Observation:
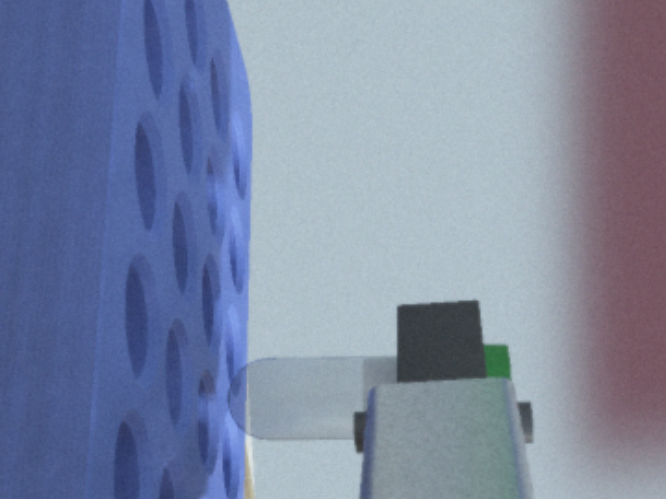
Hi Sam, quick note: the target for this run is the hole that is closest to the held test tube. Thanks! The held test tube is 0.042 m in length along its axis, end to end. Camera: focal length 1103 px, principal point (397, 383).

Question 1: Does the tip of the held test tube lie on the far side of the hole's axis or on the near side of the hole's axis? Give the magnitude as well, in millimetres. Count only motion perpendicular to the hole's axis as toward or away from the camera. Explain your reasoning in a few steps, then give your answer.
Tip at (228, 399), hole at (208, 422)
Gap along the axis ≈ 2.4 mm
Pushed straight in, it lands at (213, 400)
Its miss has a component of 5.3 px to the far side
Scale that way ≈ 1.33 px/mm
Offset = 5.3 / 1.33 = 4.0 mm
Final answer: 4.0 mm to the far side
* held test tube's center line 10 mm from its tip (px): (295, 398)
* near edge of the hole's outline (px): (199, 423)
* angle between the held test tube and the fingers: 90°
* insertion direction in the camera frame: [-1.00, 0.04, 0.03]
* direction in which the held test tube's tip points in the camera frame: [-1.00, 0.01, 0.01]
